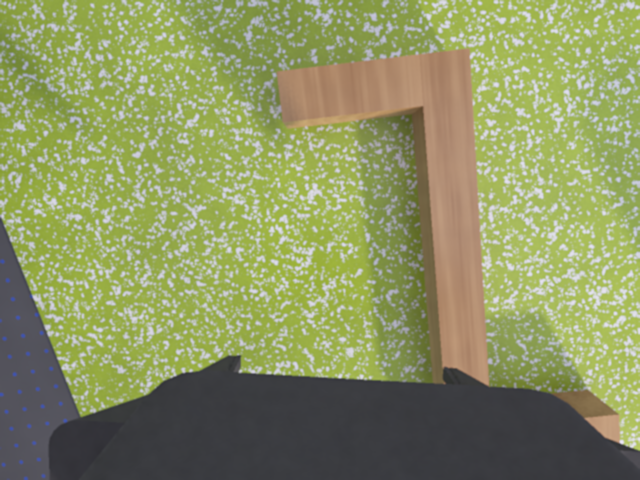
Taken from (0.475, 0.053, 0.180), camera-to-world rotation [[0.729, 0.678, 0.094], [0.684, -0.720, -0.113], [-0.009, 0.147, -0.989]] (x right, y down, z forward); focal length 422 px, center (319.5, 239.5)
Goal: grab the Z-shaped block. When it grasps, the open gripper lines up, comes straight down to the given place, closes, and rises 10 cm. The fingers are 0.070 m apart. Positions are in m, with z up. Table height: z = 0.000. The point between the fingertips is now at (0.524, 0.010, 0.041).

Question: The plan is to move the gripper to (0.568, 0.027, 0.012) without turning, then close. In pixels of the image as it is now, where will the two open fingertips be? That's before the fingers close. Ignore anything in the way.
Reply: (359, 370) and (525, 379)

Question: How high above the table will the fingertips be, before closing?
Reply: 0.012 m

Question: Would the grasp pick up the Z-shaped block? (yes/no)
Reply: yes

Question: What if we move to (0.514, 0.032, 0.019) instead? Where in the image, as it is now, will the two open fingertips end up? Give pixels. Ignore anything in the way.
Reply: (271, 280) and (449, 290)

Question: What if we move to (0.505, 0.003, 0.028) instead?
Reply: (197, 323) and (383, 334)

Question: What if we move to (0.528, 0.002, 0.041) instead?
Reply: (233, 382) and (433, 393)

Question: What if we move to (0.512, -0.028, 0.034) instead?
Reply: (151, 401) and (340, 411)

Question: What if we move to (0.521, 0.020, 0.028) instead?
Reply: (260, 321) and (447, 332)

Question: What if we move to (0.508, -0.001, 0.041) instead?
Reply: (185, 351) and (386, 362)
